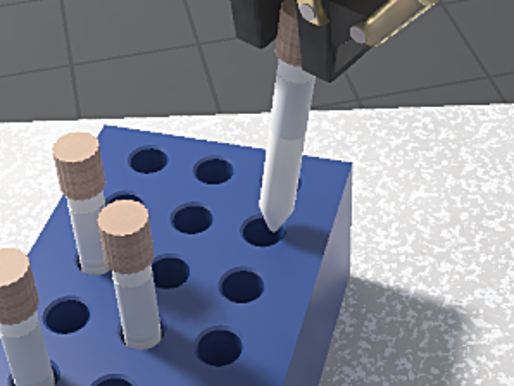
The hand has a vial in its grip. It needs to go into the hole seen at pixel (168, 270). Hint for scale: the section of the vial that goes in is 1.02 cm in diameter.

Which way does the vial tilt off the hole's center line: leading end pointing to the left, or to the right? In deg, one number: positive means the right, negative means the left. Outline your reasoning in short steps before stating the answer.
Leading end at (273, 228)
50 mm back along its center line: (292, 96)
If it were straight, that would be at (267, 98)
The difference has a component of 25.6 px to the right
At about 3.68 px/mm, that's 25.6 / 3.68 = 7.0 mm
Its top leans asin(7.0 / 50) = 8° that way, so its leading end points to the left
Answer: -8
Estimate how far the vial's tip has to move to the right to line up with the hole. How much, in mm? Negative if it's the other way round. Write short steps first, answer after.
Leading end at (273, 228), hole at (168, 270)
Gap along the axis ≈ 0.3 mm
Pushed straight in, it lands at (273, 229)
Its miss has a component of 108.0 px to the right
Scale that way ≈ 3.38 px/mm
Offset = 108.0 / 3.38 = 32.0 mm
Answer: -32.0
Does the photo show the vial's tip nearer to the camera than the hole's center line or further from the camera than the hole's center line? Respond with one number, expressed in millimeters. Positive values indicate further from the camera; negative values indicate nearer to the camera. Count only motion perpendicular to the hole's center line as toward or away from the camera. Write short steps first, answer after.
Leading end at (273, 228), hole at (168, 270)
Gap along the axis ≈ 0.3 mm
Pushed straight in, it lands at (273, 229)
Its miss has a component of 31.8 px further from the camera
Scale that way ≈ 2.46 px/mm
Offset = 31.8 / 2.46 = 12.9 mm
Answer: 12.9
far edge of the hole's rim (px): (168, 255)
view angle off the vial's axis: 46°
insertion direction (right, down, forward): [0.05, 0.77, 0.64]
